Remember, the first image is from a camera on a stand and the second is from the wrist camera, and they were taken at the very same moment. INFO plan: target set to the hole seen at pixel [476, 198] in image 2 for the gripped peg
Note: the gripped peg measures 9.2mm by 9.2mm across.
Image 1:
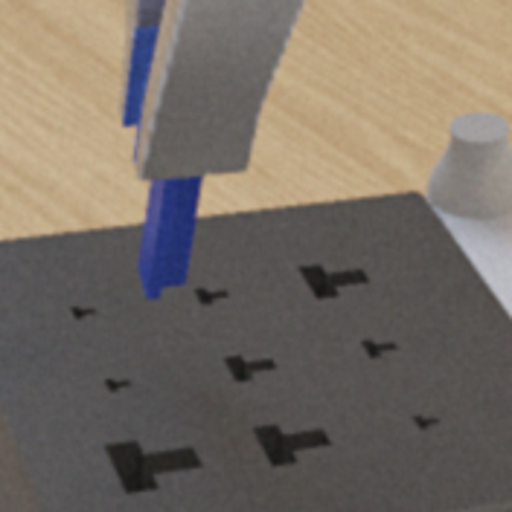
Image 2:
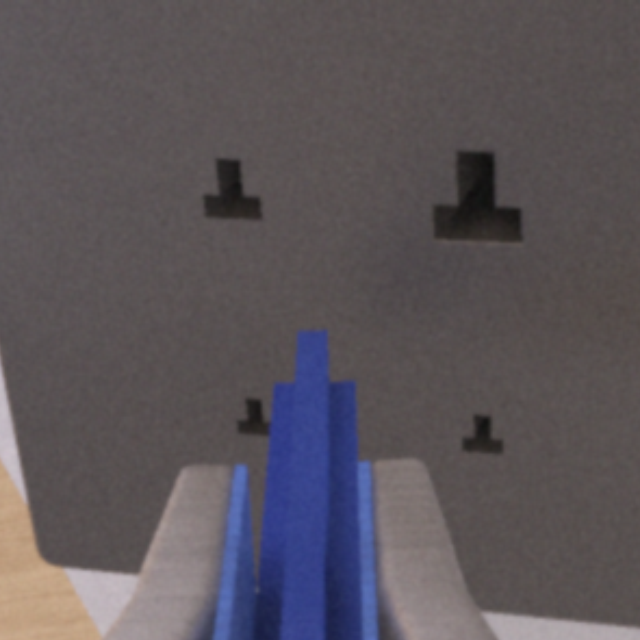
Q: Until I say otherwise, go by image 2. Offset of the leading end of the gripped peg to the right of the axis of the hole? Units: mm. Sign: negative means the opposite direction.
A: -15.2
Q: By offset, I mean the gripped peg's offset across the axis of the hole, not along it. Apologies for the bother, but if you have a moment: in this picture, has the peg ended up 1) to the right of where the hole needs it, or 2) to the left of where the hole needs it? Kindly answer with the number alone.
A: 2
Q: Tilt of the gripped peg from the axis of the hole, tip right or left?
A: Left
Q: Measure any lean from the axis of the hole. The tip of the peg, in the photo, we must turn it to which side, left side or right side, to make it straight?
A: right
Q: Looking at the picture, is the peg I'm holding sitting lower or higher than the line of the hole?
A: lower
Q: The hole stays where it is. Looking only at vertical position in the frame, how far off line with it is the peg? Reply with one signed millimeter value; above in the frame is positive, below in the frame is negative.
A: -16.6 mm
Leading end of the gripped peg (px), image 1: [162, 282]
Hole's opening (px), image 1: [252, 365]
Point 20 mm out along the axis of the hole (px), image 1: [255, 288]
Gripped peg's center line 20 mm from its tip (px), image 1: [172, 221]
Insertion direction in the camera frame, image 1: [-0.09, 0.83, 0.55]
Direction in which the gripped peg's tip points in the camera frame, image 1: [-0.20, 0.63, 0.75]
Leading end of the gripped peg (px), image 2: [314, 367]
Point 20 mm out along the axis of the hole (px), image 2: [432, 257]
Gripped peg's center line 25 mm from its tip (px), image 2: [311, 468]
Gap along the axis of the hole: 14.0 mm
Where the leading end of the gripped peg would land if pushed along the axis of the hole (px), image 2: [350, 321]
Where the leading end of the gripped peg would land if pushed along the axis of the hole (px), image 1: [161, 336]
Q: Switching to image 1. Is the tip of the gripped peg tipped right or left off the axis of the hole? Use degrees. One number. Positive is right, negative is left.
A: -5.3
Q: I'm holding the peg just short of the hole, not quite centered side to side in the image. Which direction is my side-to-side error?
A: Leftward.
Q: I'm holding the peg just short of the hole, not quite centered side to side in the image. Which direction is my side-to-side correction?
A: Rightward.
